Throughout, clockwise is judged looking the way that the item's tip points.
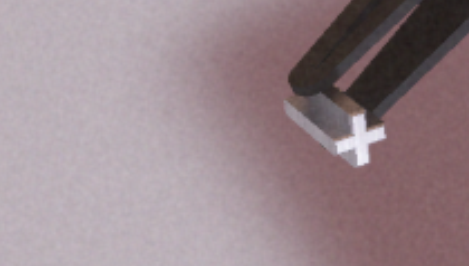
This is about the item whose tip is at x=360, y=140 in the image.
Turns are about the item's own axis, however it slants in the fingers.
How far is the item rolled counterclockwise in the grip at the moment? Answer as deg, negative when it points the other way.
18
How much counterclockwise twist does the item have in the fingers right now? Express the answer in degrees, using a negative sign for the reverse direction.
18
